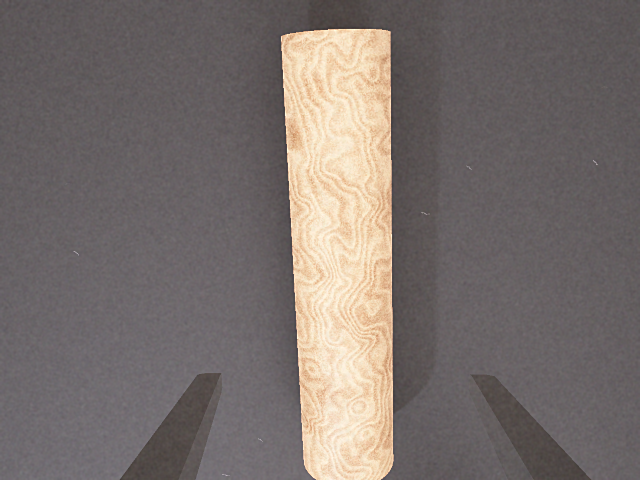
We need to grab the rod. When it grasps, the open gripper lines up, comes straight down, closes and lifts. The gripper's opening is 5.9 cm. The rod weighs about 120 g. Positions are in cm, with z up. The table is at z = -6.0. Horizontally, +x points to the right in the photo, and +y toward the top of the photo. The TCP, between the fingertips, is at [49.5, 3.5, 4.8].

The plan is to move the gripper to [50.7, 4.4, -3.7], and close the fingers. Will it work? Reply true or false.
true

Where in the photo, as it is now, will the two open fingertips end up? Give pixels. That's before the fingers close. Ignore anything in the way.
[288, 247] and [443, 248]

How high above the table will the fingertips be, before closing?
2.3 cm

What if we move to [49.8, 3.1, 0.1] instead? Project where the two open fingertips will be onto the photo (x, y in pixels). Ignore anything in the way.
[256, 318] and [439, 319]

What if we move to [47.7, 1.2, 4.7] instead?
[155, 457] and [390, 459]

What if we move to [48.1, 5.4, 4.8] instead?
[157, 303] and [414, 304]

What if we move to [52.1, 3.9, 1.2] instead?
[326, 307] and [523, 308]

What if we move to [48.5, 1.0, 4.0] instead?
[192, 449] and [414, 450]

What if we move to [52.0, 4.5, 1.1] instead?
[323, 287] and [520, 288]

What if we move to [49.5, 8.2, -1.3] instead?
[247, 152] and [430, 153]
